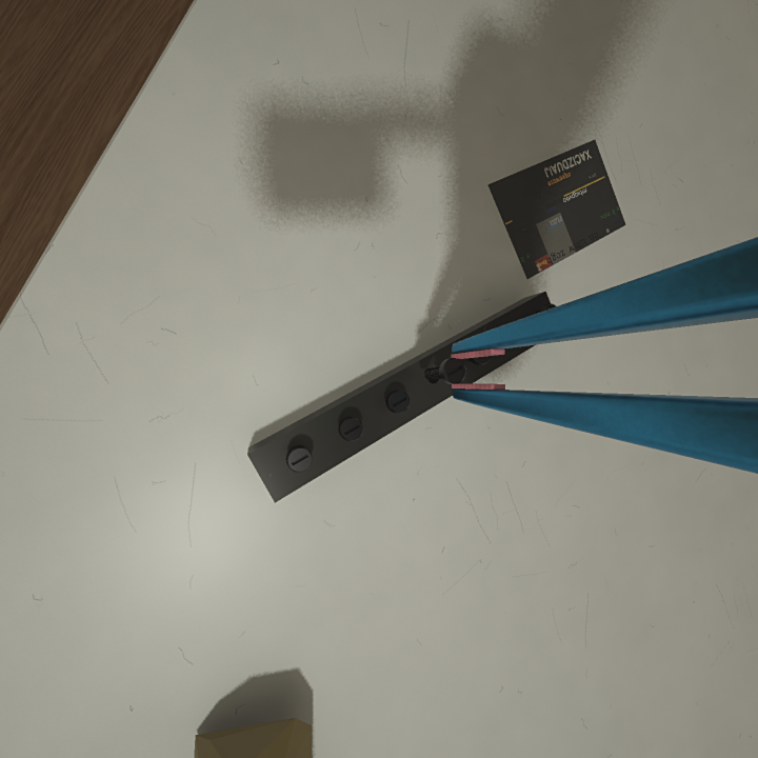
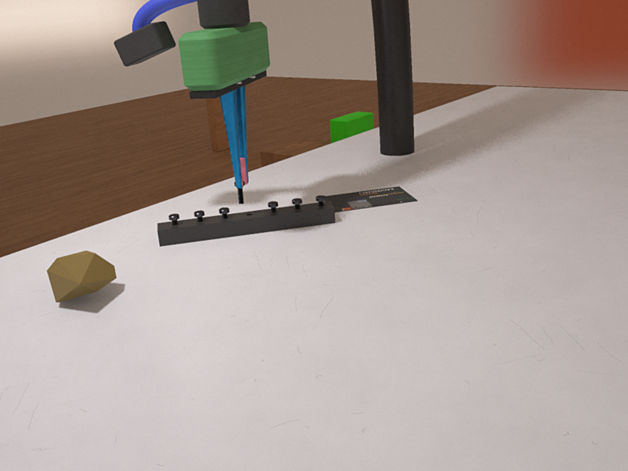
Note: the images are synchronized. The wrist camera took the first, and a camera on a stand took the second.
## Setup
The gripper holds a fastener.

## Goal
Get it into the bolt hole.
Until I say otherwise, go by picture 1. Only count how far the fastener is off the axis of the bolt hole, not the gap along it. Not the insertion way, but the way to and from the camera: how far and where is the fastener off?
7.2 mm too close to the camera

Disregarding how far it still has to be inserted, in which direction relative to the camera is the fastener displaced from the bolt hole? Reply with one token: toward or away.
toward

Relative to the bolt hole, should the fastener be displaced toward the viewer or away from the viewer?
Away from the viewer

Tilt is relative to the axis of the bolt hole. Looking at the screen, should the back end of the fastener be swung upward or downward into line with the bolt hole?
downward

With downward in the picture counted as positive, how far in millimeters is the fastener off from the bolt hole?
-1.4 mm

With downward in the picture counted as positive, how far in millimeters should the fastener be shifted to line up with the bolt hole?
+1.4 mm
